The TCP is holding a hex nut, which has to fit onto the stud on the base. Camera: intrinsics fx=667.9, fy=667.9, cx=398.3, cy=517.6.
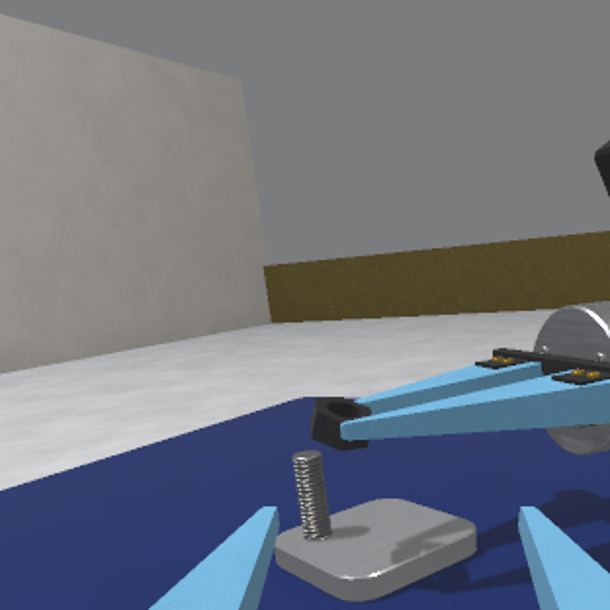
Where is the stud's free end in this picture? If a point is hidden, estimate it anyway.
(306, 454)
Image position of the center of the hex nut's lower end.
(338, 436)
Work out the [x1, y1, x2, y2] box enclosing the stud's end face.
[291, 450, 321, 458]
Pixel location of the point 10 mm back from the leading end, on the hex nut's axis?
(344, 410)
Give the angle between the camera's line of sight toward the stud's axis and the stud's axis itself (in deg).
75.5
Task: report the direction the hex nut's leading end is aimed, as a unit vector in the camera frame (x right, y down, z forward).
[-0.24, 0.83, 0.51]
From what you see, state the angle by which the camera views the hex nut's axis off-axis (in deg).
65.0
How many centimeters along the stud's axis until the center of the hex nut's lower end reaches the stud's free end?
1.23 cm
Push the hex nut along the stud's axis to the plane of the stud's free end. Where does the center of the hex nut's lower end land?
(342, 470)
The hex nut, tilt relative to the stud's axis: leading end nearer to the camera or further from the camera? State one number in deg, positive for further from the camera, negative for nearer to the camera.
13.5
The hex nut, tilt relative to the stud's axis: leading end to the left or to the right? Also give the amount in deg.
17.3° left
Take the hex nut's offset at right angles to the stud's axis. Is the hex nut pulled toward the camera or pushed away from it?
pulled
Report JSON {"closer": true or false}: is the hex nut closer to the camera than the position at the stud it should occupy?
{"closer": true}
